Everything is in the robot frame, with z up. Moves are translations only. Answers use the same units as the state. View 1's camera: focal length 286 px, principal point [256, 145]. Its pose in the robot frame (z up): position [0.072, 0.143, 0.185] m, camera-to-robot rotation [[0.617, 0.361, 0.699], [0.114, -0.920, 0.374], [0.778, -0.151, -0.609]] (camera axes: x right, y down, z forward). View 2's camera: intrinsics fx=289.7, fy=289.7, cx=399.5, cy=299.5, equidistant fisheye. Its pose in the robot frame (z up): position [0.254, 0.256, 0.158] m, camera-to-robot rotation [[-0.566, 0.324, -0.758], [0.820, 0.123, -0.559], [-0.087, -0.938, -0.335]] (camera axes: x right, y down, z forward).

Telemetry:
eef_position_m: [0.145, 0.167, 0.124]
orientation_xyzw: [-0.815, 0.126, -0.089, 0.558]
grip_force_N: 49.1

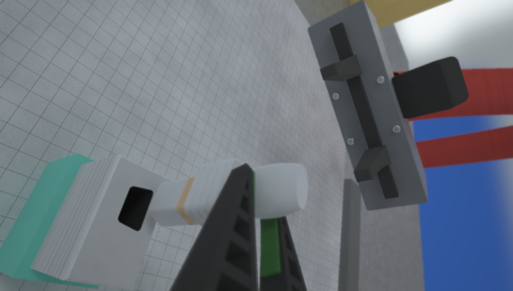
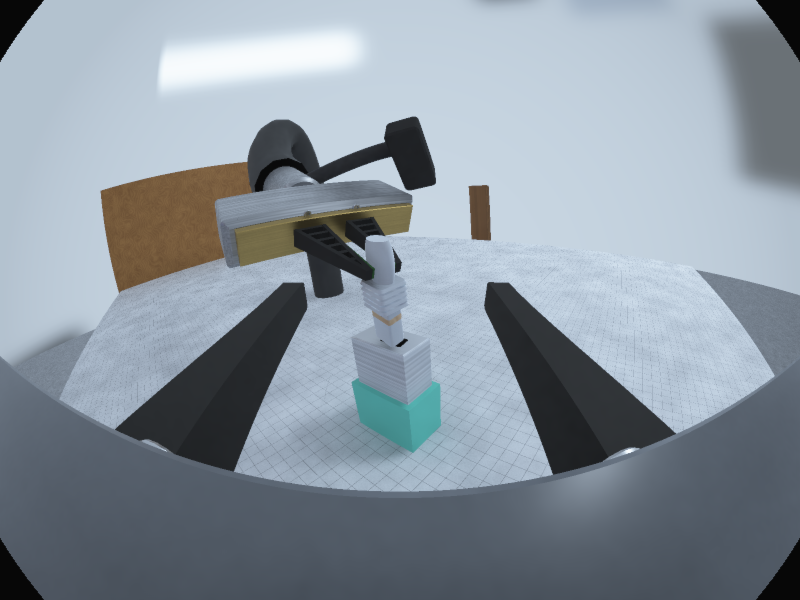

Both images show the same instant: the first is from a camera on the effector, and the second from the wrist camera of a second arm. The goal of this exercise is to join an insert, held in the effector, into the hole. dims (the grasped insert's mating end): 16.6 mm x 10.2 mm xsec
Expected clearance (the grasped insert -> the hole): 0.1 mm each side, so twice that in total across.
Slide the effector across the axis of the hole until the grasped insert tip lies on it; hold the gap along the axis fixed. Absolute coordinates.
[0.138, 0.164, 0.124]
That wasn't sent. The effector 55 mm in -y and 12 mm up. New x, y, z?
[0.145, 0.112, 0.136]
